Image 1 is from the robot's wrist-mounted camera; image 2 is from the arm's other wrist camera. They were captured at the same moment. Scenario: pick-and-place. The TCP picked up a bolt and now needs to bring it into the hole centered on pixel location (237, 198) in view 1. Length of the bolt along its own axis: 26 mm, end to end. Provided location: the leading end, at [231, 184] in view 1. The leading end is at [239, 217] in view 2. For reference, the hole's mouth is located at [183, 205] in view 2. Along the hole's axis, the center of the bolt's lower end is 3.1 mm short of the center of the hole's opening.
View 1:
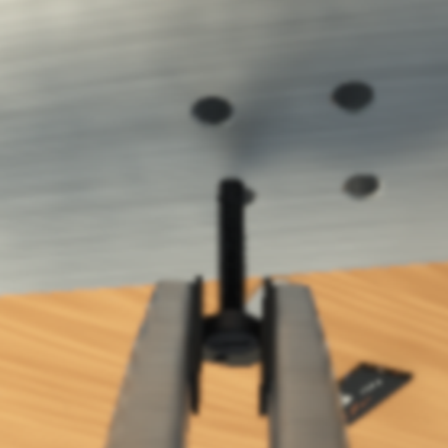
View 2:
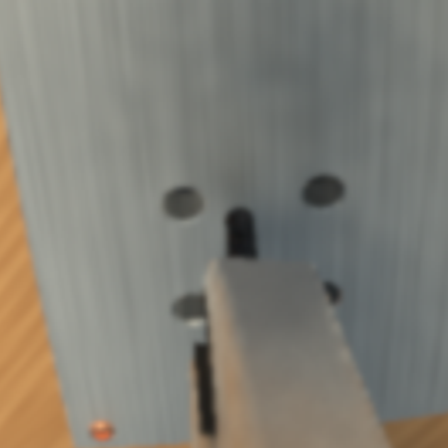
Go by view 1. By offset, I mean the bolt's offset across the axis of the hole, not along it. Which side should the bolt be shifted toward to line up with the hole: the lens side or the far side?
the far side

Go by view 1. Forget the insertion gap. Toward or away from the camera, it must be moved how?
Away from the camera

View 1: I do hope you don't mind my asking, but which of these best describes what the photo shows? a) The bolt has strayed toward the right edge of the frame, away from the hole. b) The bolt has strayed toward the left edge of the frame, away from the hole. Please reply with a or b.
b

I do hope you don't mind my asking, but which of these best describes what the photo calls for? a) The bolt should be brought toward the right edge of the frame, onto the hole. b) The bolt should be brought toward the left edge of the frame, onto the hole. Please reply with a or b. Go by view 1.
a

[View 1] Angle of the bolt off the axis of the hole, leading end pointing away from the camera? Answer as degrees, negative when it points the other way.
-2

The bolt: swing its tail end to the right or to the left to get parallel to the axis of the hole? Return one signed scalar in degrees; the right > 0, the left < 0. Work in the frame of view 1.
-2

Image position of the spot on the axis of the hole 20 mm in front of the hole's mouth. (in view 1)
[234, 310]

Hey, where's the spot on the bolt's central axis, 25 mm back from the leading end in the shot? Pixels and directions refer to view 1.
[231, 339]

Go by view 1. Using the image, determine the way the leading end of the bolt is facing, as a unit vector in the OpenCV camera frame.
[0.03, -0.83, 0.56]

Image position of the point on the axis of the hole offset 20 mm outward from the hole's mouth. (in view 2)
[190, 303]

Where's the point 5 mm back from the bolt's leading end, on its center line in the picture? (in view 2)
[240, 241]

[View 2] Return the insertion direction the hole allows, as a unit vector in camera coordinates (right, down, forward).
[-0.09, -0.40, 0.91]

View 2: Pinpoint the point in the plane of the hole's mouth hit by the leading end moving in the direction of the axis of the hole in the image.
[237, 204]

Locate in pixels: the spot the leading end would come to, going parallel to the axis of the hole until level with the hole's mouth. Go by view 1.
[231, 168]
